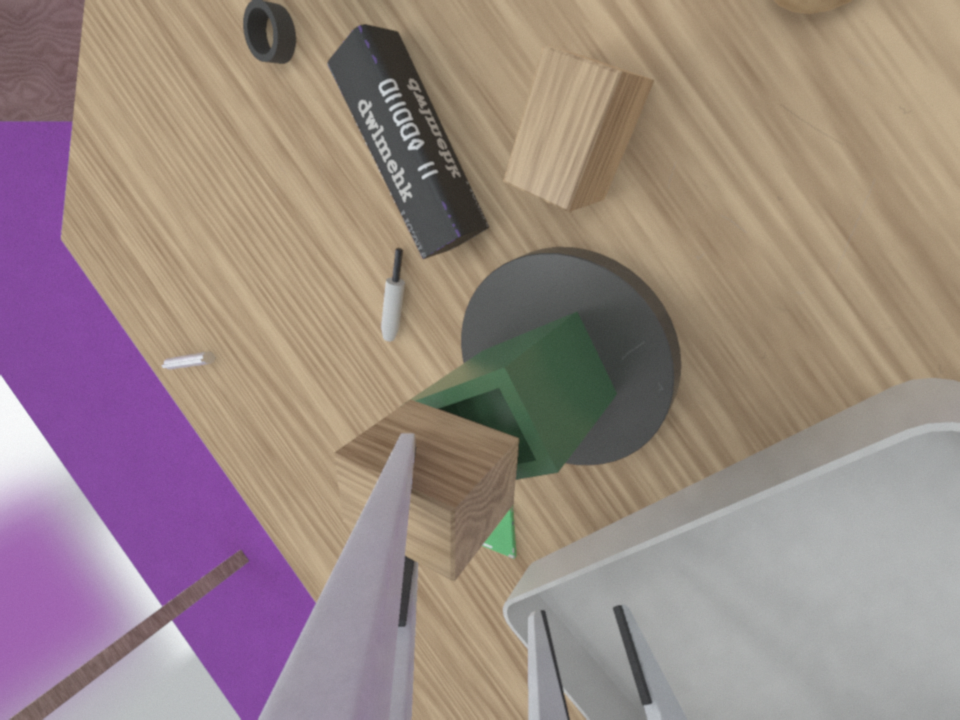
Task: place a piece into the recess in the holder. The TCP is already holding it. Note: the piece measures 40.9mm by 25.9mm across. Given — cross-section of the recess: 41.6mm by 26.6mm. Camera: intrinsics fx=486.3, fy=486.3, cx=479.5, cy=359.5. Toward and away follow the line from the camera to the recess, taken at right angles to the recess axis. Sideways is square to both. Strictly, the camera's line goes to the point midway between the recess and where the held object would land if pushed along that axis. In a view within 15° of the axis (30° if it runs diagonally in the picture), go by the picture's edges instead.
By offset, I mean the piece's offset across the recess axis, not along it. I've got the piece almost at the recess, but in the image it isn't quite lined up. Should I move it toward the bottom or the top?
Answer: top
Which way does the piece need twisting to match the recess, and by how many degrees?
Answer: Counterclockwise, 34°
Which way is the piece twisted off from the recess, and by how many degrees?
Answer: Clockwise, 34°
